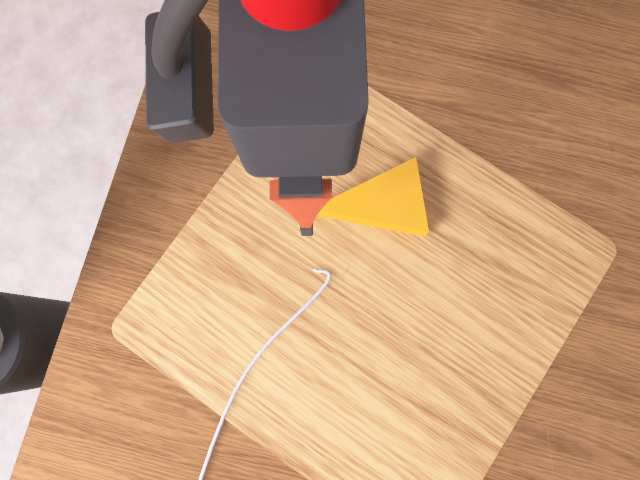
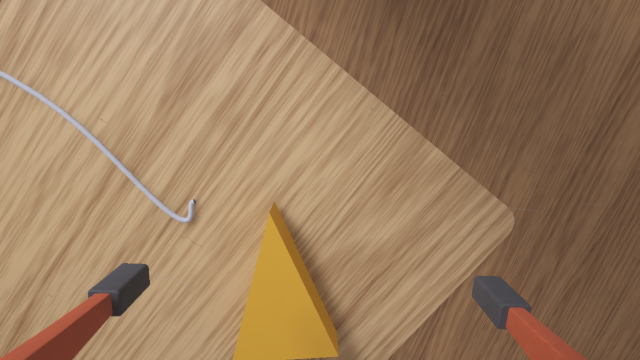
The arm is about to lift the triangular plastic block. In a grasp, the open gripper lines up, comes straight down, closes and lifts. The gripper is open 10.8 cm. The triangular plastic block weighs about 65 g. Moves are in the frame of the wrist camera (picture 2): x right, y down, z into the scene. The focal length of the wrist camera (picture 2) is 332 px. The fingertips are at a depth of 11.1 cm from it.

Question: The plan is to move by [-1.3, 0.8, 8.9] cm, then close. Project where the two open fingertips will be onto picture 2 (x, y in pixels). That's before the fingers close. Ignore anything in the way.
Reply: [205, 245] and [383, 251]

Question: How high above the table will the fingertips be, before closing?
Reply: 1.2 cm

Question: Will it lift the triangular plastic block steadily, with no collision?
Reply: Yes
